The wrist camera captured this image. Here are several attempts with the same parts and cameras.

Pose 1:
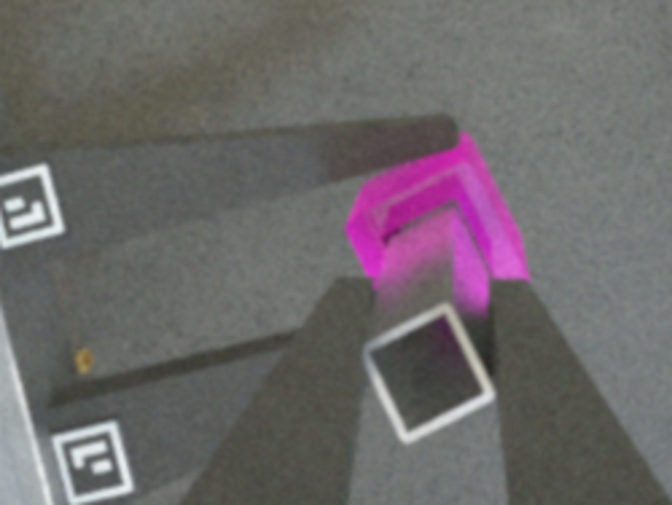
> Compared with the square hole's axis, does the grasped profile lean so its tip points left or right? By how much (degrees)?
0 degrees
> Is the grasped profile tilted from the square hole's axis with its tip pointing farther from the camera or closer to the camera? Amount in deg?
0 degrees
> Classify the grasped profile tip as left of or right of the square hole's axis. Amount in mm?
0.2 mm right
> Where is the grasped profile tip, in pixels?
(438, 257)

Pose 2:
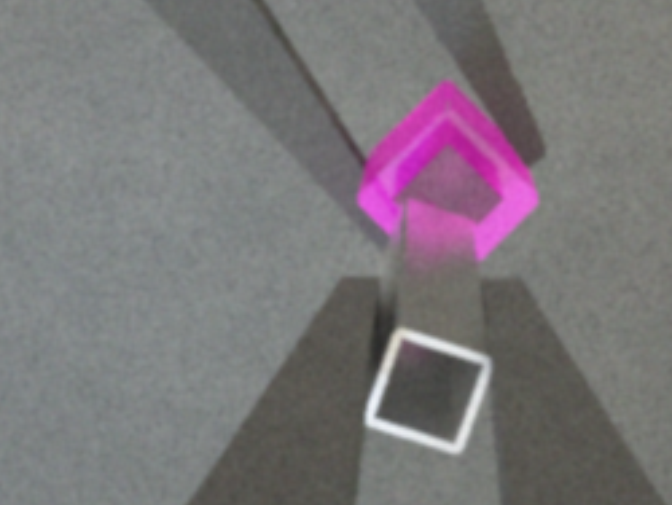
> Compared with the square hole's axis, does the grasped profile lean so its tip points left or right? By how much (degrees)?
1 degree left
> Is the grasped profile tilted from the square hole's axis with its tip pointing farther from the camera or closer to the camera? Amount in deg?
2 degrees closer
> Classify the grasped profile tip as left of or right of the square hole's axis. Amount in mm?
4.3 mm left
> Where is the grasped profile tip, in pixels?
(427, 245)

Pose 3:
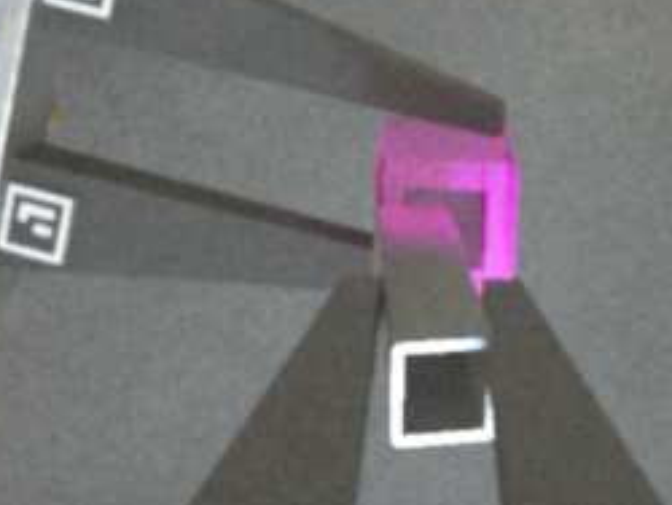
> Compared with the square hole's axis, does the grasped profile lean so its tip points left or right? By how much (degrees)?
8 degrees left
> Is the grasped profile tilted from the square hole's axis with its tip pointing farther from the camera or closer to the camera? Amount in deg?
0 degrees
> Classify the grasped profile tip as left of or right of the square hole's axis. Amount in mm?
6.5 mm left
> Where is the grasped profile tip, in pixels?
(411, 244)

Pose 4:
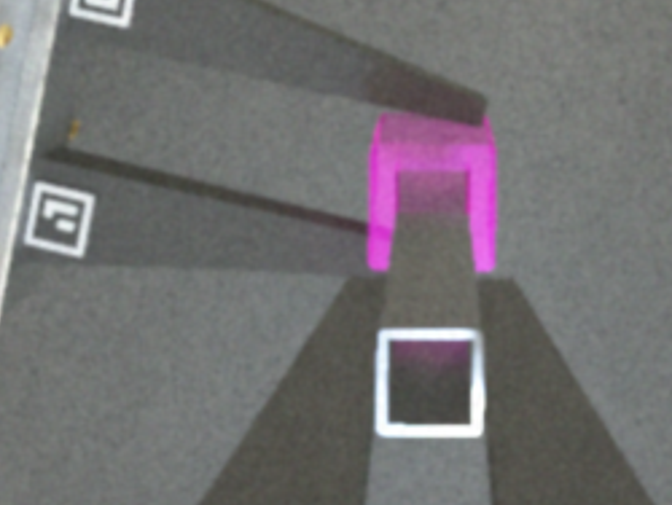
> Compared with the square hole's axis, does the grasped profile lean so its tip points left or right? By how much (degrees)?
0 degrees
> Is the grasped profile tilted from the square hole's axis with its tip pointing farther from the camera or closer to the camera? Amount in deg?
0 degrees
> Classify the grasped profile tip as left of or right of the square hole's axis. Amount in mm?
0.0 mm
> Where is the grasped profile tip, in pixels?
(431, 251)

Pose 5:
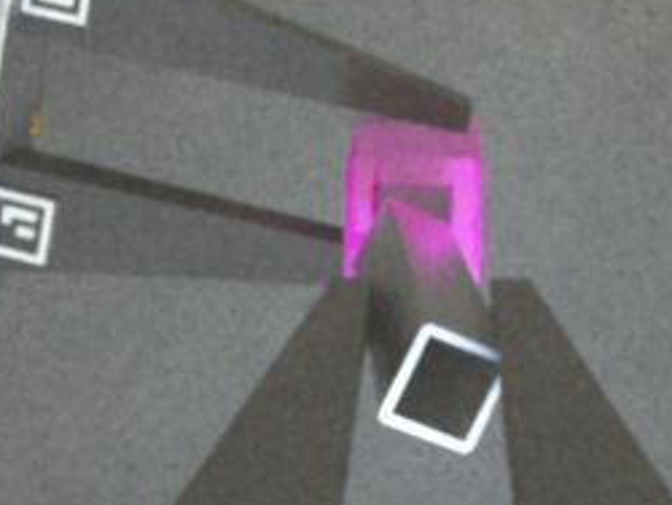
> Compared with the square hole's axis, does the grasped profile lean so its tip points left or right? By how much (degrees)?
10 degrees left
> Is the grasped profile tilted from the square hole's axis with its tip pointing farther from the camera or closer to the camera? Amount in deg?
2 degrees farther
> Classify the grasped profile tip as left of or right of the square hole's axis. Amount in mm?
1.7 mm left
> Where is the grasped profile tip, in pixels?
(401, 246)

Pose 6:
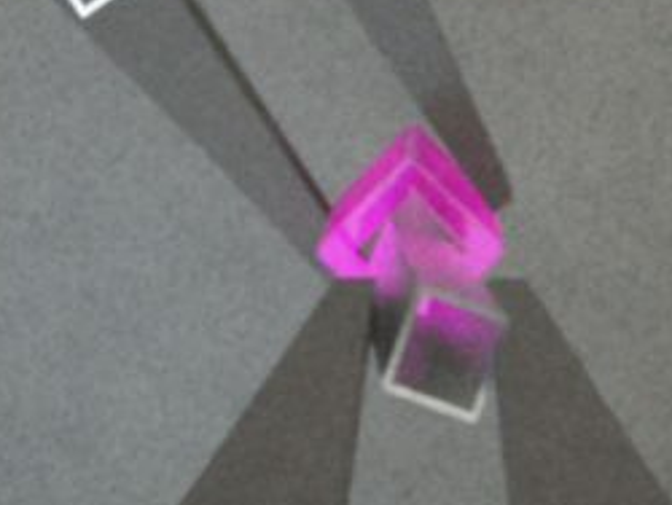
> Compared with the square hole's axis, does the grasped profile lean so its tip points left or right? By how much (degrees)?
8 degrees left
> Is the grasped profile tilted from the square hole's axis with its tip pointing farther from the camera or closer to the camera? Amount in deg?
10 degrees farther
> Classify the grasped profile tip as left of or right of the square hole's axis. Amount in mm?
0.3 mm left
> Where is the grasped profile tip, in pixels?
(407, 271)
